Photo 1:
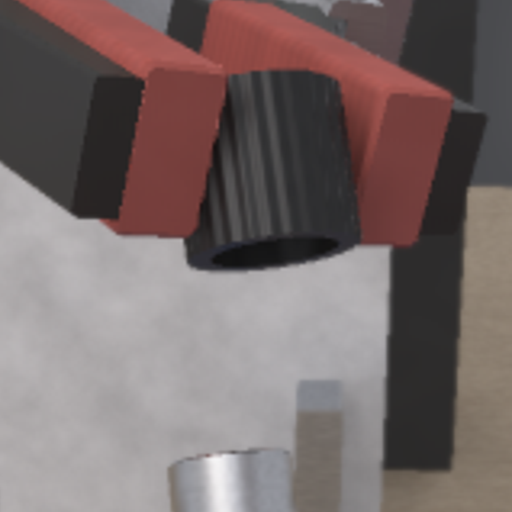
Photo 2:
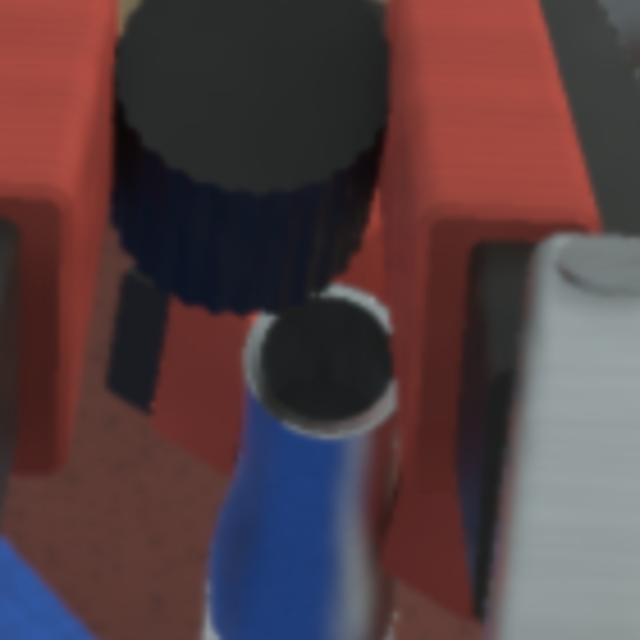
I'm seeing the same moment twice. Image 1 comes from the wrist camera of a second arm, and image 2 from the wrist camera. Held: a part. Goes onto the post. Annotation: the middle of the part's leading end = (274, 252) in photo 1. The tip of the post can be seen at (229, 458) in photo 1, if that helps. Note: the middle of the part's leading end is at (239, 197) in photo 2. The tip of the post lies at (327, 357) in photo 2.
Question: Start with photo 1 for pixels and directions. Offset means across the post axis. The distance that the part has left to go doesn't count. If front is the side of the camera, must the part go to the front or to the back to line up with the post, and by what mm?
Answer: To the front, 2.1 mm.
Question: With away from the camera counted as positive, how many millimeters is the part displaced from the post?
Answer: 2.1 mm
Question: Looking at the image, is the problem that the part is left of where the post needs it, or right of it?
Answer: It's right of it.
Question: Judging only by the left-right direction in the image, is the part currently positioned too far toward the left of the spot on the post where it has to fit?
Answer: No
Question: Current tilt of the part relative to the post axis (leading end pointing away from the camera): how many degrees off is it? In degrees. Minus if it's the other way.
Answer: 2
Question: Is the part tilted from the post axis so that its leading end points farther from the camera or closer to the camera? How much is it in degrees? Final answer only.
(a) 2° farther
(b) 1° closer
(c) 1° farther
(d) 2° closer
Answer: a
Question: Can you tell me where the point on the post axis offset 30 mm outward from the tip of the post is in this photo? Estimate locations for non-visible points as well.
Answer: (190, 117)
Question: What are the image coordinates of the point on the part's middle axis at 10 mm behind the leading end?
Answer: (259, 141)
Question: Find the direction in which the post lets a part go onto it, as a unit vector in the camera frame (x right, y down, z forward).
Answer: [0.12, 0.98, -0.13]
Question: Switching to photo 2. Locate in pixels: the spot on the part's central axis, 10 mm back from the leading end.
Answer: (250, 106)
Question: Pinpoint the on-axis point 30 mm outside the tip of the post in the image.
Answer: (354, 117)
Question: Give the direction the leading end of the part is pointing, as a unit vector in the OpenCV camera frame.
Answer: [-0.06, 0.65, 0.75]
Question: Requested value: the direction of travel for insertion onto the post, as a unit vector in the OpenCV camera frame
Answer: [-0.02, 0.64, 0.77]
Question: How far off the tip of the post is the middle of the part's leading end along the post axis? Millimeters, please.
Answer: 17.8 mm
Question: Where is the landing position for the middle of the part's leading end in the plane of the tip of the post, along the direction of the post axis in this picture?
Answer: (233, 331)
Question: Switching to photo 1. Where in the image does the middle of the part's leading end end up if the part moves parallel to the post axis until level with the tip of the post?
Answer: (298, 453)
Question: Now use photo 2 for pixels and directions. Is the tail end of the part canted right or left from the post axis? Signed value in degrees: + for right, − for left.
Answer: 2
